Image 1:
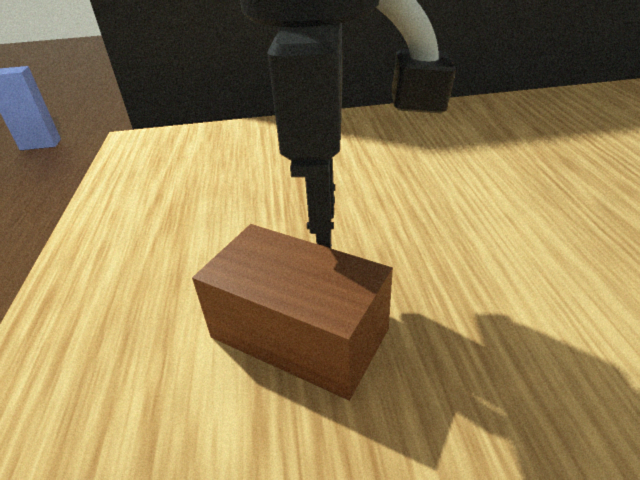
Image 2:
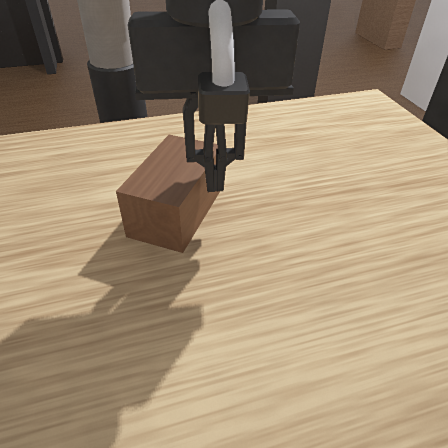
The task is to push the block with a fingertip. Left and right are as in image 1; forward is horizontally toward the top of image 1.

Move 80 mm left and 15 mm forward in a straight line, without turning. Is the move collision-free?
No
